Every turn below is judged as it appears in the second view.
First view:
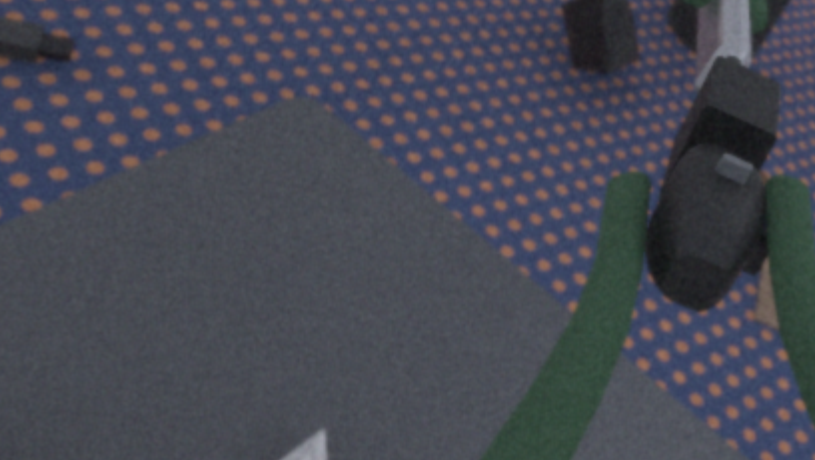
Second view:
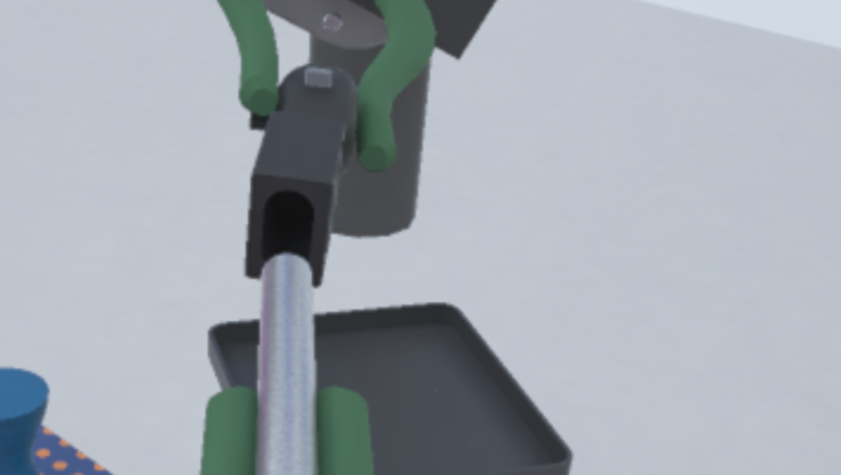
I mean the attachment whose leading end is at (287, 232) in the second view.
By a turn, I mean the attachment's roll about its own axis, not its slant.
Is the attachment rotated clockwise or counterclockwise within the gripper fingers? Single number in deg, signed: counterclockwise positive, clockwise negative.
23

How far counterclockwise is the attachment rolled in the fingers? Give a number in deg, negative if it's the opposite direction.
23
